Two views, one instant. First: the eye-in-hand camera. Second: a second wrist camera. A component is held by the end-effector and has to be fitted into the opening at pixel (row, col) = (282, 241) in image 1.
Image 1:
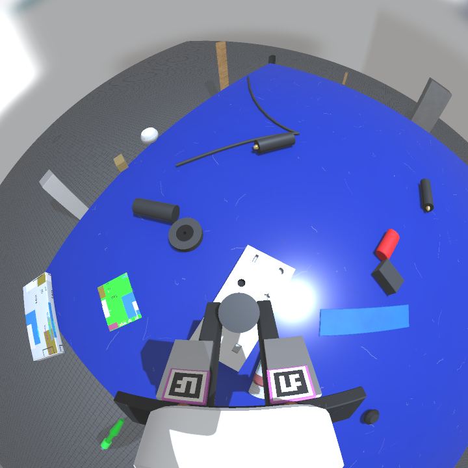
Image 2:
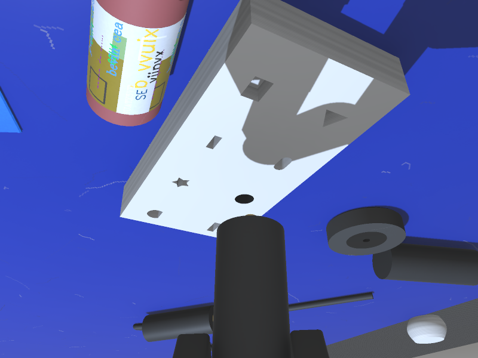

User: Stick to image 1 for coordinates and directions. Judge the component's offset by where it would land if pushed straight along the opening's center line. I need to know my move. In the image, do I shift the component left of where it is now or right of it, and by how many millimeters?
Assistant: Right of it, 1.9 mm
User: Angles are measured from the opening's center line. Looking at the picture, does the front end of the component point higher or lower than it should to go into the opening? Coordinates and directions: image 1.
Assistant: higher
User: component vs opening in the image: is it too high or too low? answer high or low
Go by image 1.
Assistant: low
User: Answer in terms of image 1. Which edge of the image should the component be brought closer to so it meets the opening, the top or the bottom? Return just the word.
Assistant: top
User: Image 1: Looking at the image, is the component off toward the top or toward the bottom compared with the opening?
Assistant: It's off toward the bottom of the image.
